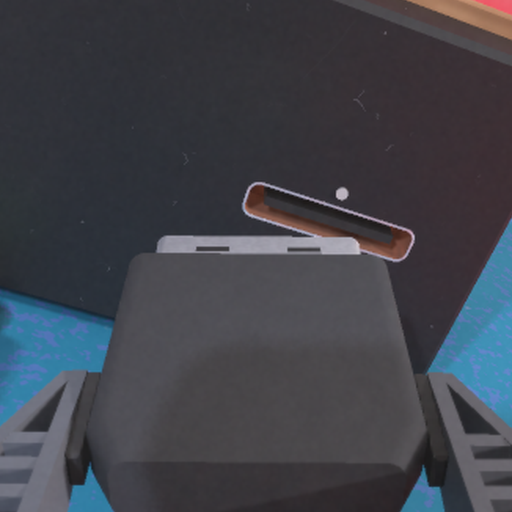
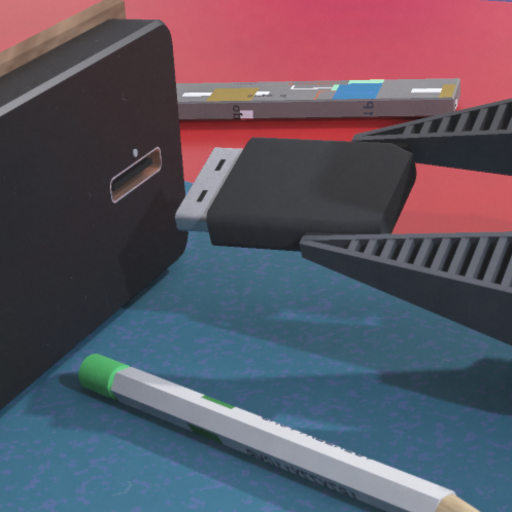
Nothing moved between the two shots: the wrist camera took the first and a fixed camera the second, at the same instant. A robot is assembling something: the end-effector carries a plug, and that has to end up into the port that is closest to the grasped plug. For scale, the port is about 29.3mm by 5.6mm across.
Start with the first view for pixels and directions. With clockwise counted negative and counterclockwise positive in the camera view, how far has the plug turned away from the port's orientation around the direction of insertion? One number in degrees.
+18°

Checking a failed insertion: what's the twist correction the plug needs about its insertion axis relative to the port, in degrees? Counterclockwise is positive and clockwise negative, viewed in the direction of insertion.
-18°

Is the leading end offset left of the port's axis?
Yes

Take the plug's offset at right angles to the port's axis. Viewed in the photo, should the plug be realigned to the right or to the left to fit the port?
Right

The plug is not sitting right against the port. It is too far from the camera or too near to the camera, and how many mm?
Too near to the camera, by 7 mm.

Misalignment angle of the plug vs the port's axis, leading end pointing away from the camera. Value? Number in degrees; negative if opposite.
0

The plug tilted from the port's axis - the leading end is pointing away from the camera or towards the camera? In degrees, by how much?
0°

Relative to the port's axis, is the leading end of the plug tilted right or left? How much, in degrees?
0°

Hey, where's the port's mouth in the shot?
(329, 222)

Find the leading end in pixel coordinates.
(258, 251)

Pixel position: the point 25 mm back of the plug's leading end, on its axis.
(257, 346)

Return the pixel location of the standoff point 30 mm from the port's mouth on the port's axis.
(342, 314)

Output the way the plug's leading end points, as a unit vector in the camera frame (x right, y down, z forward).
[0.00, -0.59, 0.80]

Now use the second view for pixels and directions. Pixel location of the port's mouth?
(136, 174)

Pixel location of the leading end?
(196, 188)

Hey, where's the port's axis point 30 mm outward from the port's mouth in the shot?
(246, 180)

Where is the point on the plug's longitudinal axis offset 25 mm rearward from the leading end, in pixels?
(293, 193)

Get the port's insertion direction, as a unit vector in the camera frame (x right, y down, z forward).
[-0.92, -0.10, 0.37]

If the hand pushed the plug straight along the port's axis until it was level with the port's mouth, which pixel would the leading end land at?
(113, 183)

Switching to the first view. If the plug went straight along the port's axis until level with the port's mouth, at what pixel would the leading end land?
(258, 189)

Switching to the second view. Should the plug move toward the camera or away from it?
away

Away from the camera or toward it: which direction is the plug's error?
Toward the camera.

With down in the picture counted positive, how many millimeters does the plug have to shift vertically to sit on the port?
-3 mm
